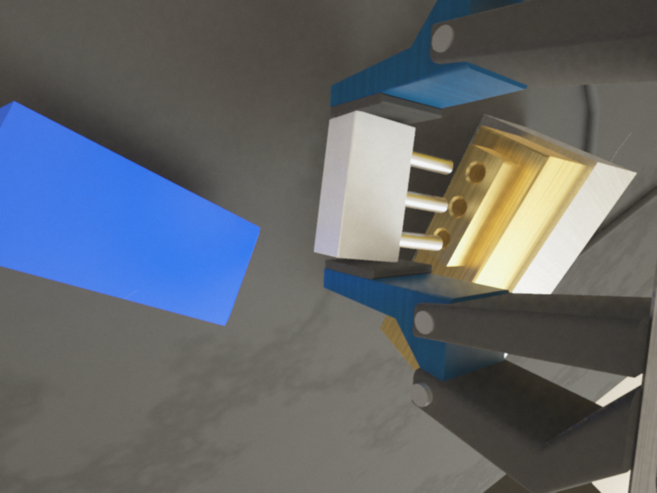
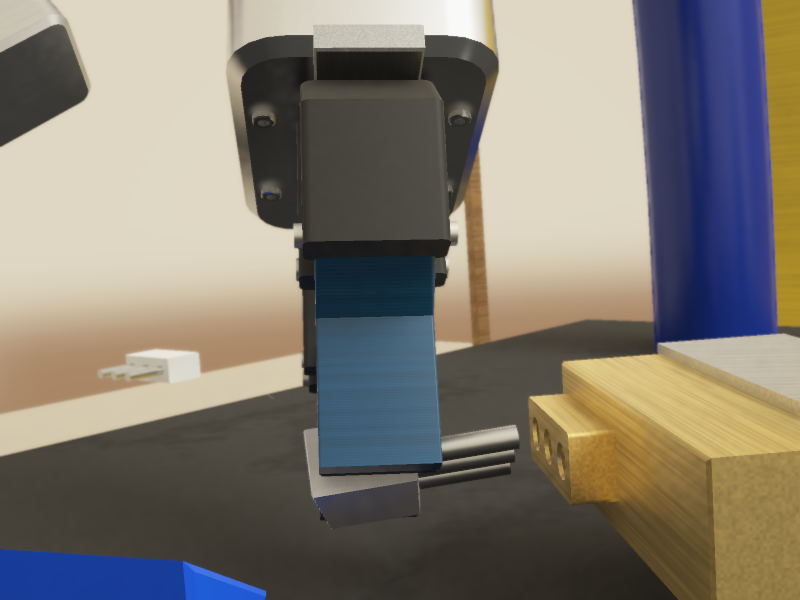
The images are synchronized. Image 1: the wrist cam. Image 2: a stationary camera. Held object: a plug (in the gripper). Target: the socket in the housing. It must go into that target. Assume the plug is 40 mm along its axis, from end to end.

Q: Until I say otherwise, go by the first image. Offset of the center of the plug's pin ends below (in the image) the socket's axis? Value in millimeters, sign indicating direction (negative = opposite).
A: -0.1
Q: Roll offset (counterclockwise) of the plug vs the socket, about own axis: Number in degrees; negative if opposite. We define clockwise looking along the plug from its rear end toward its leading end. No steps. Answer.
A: +27.0
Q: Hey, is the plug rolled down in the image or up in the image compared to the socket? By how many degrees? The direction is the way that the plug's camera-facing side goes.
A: up, 27.0 degrees
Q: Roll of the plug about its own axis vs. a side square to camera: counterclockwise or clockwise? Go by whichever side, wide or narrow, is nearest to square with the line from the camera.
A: counterclockwise
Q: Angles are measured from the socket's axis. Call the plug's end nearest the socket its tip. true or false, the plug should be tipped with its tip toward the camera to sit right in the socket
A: false
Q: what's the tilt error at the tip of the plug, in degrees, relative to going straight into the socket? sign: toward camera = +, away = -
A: +4.2°
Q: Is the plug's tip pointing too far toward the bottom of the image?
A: Yes
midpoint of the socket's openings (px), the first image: (457, 207)
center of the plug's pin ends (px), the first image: (442, 205)
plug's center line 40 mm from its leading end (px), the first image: (334, 185)
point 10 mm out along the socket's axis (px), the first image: (436, 205)
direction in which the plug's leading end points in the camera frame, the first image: [0.86, 0.08, 0.50]
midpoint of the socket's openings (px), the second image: (548, 446)
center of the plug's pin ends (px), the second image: (512, 450)
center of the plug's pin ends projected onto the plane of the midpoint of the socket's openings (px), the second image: (548, 447)
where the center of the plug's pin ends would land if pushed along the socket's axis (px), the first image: (457, 206)
